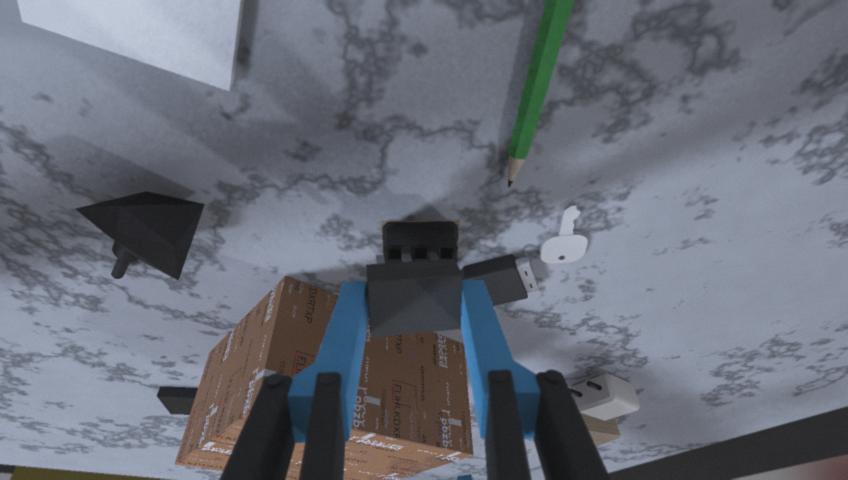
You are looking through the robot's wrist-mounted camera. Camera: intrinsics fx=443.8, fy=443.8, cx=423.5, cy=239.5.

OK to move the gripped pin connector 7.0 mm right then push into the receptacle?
Not yet. Tilt the gripped pin connector's tail end 7.3° left and 4.0° away from the camera, pivoting on its leading end. Then make that move, and slide it straight in.
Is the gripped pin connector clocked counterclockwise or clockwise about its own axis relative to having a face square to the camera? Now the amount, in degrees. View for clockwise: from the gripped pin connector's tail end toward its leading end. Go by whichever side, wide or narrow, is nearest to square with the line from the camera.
12.3° clockwise
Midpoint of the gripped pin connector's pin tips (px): (406, 268)
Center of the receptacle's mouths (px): (421, 265)
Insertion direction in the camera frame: [-0.02, -0.44, 0.90]
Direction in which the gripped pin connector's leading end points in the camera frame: [-0.15, -0.38, 0.91]
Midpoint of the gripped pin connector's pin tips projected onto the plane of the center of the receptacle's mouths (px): (406, 264)
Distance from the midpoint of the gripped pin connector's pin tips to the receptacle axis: 7.0 mm
